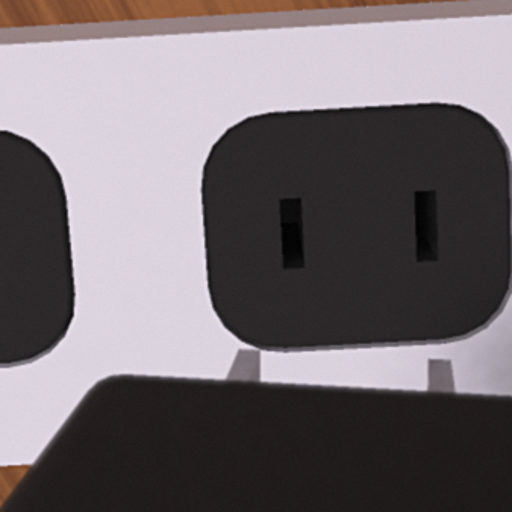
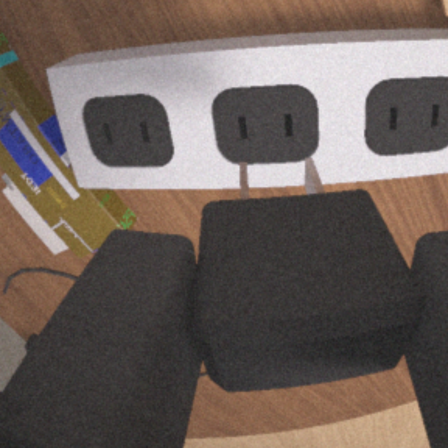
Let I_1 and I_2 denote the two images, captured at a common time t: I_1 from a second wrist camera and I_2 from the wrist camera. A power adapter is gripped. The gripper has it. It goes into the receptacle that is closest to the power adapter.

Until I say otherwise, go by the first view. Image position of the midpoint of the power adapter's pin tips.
(343, 397)
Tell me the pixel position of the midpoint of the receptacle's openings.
(359, 230)
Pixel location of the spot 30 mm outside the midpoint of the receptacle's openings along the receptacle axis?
(402, 355)
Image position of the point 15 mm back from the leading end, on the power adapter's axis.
(328, 504)
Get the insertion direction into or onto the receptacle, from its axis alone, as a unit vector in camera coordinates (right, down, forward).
[0.01, -0.16, 0.99]
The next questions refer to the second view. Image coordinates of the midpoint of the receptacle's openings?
(265, 126)
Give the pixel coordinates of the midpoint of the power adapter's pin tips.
(276, 172)
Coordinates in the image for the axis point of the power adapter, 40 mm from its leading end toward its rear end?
(314, 358)
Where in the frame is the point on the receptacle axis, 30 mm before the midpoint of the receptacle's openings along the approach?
(257, 186)
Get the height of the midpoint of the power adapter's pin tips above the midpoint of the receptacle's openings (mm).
30 mm
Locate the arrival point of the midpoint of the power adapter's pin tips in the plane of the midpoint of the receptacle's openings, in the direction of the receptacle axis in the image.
(279, 116)
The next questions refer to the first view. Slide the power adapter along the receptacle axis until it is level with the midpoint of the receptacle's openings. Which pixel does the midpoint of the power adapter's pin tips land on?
(317, 261)
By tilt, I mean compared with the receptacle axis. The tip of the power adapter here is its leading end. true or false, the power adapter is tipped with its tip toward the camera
false
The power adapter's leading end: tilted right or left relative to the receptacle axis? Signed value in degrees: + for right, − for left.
+7
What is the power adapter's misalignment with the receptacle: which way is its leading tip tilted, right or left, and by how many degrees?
Right, 7 degrees
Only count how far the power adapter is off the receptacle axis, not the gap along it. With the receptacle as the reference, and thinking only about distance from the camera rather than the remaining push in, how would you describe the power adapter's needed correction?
Closer to the camera
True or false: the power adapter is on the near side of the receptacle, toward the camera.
False
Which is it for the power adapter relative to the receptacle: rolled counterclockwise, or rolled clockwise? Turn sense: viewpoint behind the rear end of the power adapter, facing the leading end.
clockwise
